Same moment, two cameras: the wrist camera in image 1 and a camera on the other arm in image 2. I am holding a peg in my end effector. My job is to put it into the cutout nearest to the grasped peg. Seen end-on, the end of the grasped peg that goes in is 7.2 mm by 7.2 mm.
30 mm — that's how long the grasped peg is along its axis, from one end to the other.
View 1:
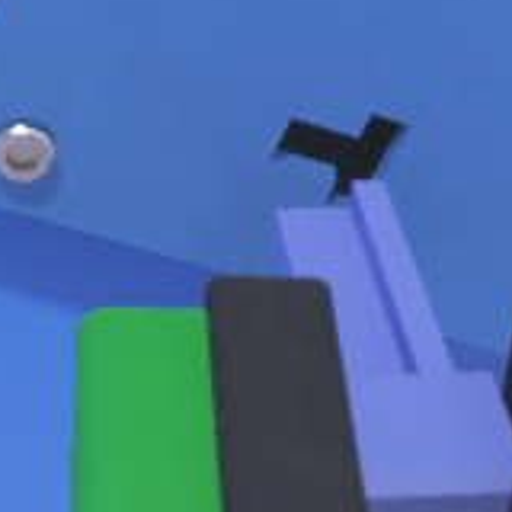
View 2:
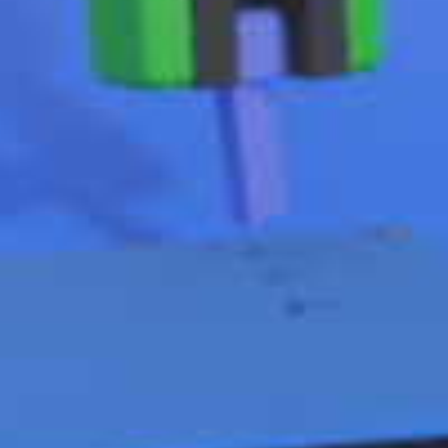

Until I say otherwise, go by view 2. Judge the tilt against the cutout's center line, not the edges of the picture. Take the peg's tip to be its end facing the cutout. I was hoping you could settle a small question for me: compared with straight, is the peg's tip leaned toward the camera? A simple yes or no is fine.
No
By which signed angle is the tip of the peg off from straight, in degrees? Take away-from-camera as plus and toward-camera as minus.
+2°
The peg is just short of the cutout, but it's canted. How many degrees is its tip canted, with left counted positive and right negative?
-5°
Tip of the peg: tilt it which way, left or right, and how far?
5° to the left
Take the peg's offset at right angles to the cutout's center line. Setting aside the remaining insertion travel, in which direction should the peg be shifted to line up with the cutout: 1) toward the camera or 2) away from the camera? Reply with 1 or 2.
1
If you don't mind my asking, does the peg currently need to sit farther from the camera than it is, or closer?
closer
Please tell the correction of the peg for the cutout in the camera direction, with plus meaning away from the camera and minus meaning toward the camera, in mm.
-3 mm
